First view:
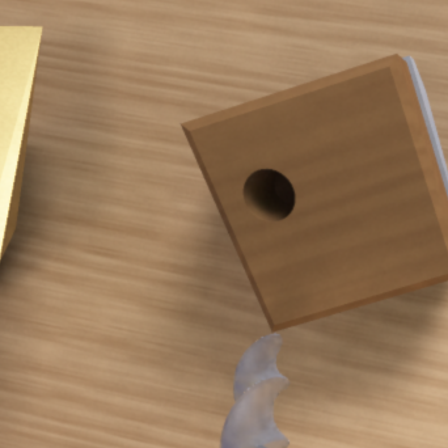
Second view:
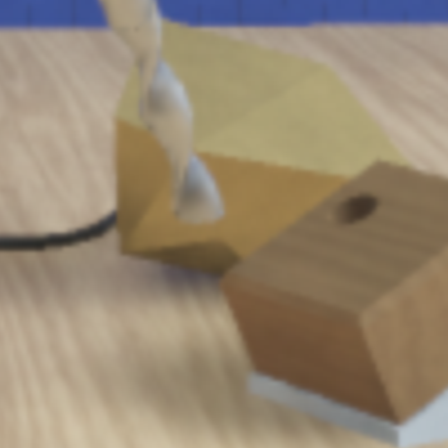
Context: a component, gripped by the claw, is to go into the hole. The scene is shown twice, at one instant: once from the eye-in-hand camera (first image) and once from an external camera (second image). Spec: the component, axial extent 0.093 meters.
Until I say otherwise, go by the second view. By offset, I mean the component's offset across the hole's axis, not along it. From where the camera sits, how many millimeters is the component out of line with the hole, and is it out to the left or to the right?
28 mm, to the left
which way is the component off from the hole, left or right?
left
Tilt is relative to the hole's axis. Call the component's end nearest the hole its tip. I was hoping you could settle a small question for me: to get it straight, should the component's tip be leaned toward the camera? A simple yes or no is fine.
Yes
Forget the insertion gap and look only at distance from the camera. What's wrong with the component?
Too close to the camera.
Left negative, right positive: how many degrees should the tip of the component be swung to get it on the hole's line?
3°
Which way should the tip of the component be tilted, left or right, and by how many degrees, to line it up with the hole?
Right, 3 degrees
